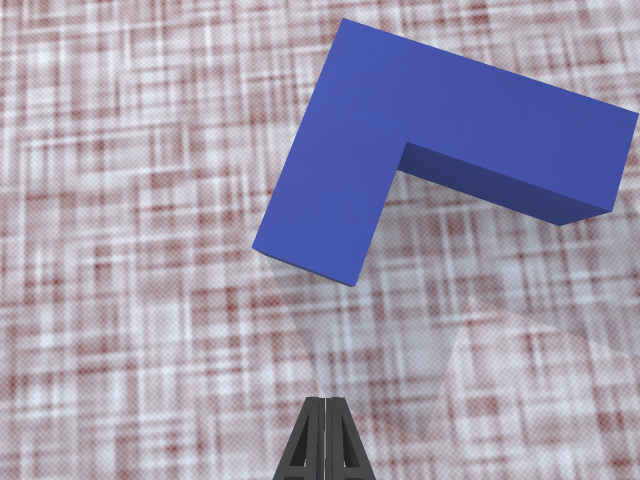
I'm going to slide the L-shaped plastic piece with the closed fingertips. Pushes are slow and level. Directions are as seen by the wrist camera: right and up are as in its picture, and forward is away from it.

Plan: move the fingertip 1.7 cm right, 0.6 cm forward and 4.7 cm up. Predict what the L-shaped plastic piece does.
It slides along with almost no turn.

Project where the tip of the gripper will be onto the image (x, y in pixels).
[388, 227]

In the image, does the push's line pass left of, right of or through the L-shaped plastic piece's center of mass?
Through it
